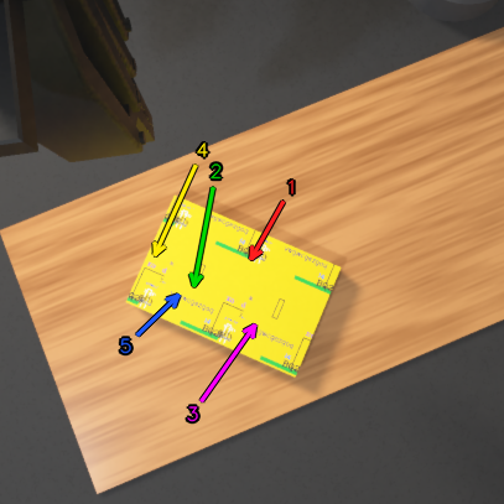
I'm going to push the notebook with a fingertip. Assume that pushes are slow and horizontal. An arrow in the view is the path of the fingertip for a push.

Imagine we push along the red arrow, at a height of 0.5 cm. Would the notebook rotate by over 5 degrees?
No
